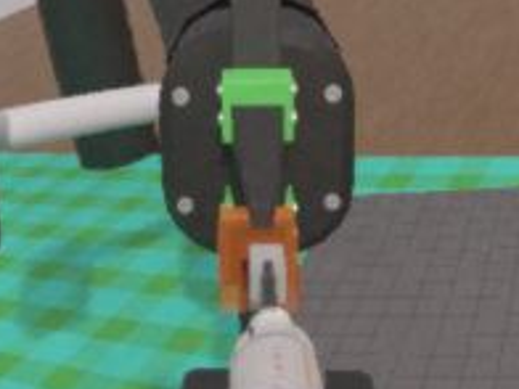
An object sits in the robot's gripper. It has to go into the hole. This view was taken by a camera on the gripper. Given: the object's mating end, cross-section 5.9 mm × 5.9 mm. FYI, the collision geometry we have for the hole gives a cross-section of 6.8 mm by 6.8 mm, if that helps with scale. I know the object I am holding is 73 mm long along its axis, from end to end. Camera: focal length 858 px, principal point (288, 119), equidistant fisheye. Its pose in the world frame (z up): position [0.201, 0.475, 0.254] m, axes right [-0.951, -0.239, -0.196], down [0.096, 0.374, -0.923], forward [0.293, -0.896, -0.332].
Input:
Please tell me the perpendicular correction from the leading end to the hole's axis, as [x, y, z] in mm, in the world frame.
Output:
[2.2, 1.8, -5.7]

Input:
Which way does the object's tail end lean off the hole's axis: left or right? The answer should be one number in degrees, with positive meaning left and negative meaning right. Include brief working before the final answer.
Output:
Leading end at (266, 257)
50 mm back along its center line: (274, 377)
If it were straight, that would be at (274, 377)
The difference has a component of 0.0 px left
At about 7.48 px/mm, that's 0.0 / 7.48 = 0.0 mm
Its tail end leans asin(0.0 / 50) = 0° that way
=> 0

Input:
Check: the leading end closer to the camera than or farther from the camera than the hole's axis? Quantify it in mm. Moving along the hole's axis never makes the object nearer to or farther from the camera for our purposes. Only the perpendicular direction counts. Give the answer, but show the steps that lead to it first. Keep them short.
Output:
Leading end at (266, 257), hole at (258, 275)
Gap along the axis ≈ 7.4 mm
Pushed straight in, it lands at (265, 245)
Its miss has a component of 29.2 px closer to the camera
Scale that way ≈ 4.75 px/mm
Offset = 29.2 / 4.75 = 6.1 mm
=> Closer, 6.1 mm

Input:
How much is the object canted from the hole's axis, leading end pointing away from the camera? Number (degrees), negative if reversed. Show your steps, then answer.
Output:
Leading end at (266, 257)
50 mm back along its center line: (274, 377)
If it were straight, that would be at (274, 377)
The difference has a component of 0.0 px farther from the camera
At about 6.57 px/mm, that's 0.0 / 6.57 = 0.0 mm
Its tail end leans asin(0.0 / 50) = 0° that way
=> 0

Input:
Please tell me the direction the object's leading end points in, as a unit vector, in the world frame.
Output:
[0.32, -0.93, -0.16]

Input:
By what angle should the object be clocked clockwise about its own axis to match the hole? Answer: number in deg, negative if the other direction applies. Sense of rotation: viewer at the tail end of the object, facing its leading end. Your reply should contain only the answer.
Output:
-2

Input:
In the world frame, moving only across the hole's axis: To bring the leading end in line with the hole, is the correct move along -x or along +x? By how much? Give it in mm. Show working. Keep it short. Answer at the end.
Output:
Move right ≈ -1.6 mm, along [-0.94, -0.29, -0.16]
Move farther from the camera ≈ 6.2 mm, along [0.11, 0.21, -0.97]
x: -1.6 × -0.94 + 6.2 × 0.11 = 2.2 mm
=> +x, 2.2 mm

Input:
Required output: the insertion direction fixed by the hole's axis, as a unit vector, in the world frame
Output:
[0.32, -0.93, -0.16]

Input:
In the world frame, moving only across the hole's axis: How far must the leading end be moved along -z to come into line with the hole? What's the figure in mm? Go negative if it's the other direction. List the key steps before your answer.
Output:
Move right ≈ -1.6 mm, along [-0.94, -0.29, -0.16]
Move farther from the camera ≈ 6.2 mm, along [0.11, 0.21, -0.97]
z: -1.6 × -0.16 + 6.2 × -0.97 = -5.8 mm
=> +5.8
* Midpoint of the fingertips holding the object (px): (277, 377)
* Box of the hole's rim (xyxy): [241, 258, 275, 291]
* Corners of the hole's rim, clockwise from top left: (241, 259), (275, 258), (275, 290), (242, 291)
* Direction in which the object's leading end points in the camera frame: [-0.05, -0.17, 0.99]
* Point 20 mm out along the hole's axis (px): (260, 313)
